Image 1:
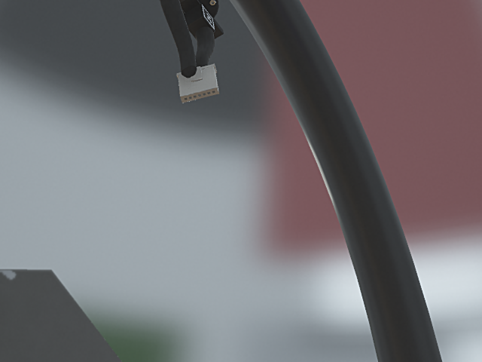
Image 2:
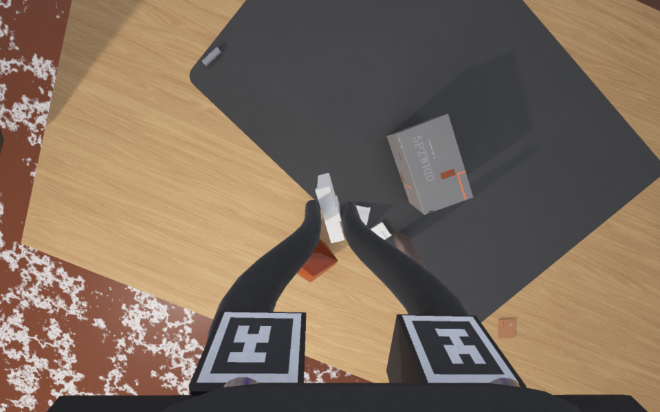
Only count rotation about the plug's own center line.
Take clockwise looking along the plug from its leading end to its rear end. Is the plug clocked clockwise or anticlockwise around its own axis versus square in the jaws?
Clockwise
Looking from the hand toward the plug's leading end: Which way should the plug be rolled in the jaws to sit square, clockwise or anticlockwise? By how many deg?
19° clockwise
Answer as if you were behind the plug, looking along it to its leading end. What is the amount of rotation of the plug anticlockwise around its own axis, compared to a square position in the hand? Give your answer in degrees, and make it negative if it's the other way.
19
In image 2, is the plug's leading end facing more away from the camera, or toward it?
Away
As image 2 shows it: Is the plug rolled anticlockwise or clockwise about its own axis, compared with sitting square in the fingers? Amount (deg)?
19° anticlockwise
